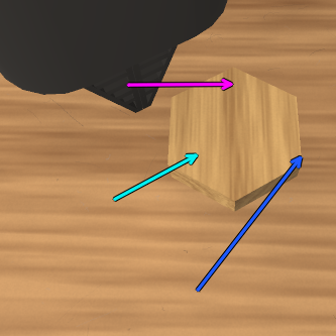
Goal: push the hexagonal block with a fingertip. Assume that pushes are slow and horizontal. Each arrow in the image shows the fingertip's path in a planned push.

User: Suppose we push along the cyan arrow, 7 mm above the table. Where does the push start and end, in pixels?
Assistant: From (114, 199) to (195, 155)

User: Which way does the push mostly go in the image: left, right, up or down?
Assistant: right

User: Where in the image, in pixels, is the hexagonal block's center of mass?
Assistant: (234, 136)

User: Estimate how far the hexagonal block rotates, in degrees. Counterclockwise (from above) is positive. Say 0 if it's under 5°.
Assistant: 0
